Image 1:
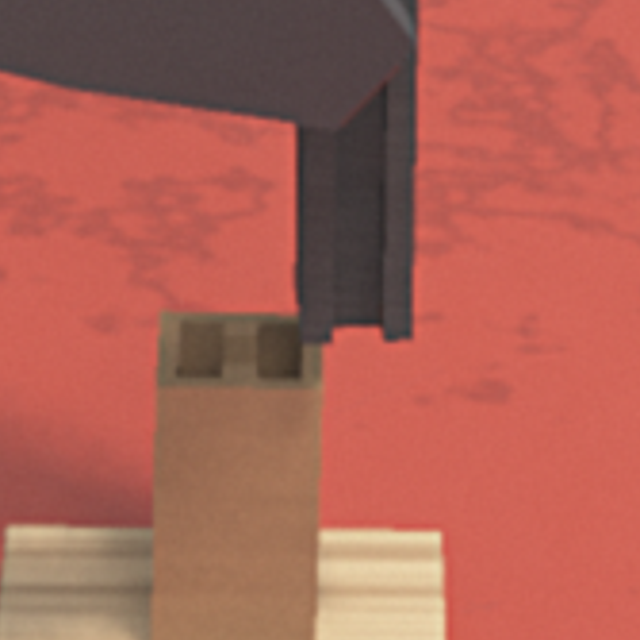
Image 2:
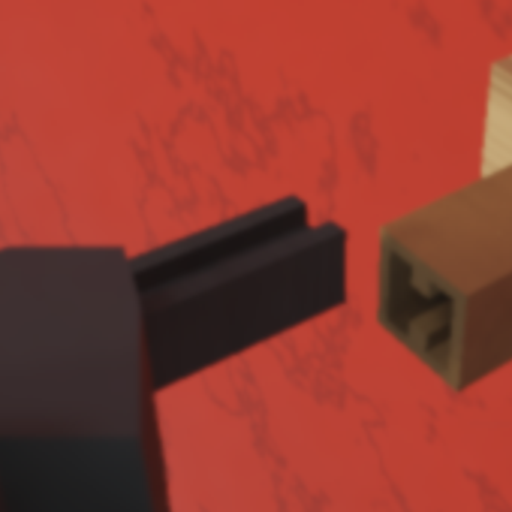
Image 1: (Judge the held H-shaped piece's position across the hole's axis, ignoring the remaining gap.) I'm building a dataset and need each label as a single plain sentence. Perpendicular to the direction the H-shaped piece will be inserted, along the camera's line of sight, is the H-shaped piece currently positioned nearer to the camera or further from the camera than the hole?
It is positioned nearer to the camera.
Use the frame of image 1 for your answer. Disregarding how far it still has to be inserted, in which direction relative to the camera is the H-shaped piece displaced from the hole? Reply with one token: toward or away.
toward
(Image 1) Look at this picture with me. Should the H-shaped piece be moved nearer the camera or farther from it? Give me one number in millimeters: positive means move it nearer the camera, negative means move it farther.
-6.0 mm
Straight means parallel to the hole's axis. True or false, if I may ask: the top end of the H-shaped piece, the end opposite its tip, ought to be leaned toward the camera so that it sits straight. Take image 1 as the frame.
False
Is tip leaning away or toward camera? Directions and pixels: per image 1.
away
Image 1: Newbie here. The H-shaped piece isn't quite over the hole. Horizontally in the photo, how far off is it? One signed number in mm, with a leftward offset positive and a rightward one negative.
-10.2 mm
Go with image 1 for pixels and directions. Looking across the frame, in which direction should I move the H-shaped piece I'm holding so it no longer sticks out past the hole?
To the left.
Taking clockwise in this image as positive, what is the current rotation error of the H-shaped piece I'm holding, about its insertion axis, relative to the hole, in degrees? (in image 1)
-5°
